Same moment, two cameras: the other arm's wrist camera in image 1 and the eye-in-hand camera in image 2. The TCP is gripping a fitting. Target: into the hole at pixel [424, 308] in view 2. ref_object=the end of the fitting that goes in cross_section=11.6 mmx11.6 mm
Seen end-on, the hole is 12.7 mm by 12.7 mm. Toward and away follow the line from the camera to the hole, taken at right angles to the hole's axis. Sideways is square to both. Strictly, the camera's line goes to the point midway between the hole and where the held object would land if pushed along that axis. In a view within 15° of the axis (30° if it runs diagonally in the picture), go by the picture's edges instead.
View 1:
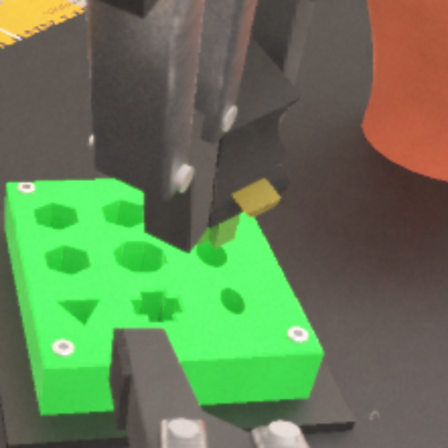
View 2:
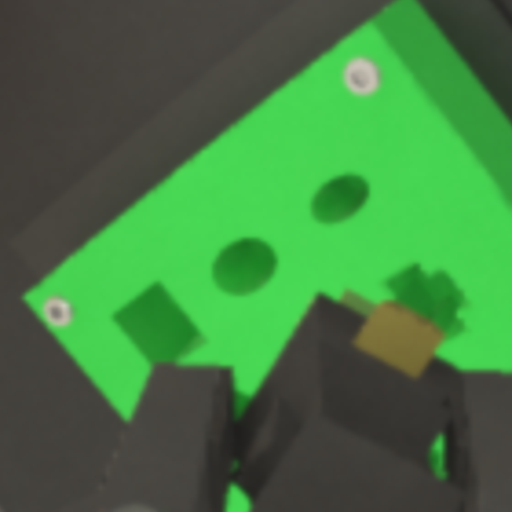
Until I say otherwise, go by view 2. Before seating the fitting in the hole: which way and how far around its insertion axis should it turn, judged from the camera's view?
clockwise 19°
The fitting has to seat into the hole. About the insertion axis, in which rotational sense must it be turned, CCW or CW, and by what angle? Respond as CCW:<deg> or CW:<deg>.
CW:19
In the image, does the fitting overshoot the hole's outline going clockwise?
No.
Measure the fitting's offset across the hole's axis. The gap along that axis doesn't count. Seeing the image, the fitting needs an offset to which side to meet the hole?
The right
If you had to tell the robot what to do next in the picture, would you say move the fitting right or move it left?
I'd say move it right.
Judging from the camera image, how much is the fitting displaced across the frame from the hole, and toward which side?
7 mm toward the left
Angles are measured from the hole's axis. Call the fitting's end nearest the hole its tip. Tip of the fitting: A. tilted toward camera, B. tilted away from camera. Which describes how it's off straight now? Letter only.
B
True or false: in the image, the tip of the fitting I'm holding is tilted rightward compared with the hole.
False
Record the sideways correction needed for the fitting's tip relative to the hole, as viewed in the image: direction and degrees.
Right, 15°
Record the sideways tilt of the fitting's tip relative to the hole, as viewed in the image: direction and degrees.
Left, 15°
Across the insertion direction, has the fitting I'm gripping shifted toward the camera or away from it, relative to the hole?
It has shifted toward the camera.
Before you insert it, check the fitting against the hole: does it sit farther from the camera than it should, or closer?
Closer
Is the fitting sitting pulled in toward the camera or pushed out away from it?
Pulled in toward the camera, 7 mm.
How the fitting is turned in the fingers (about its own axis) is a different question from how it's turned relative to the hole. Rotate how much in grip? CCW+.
+29°
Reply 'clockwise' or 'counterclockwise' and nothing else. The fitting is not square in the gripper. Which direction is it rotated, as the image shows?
clockwise
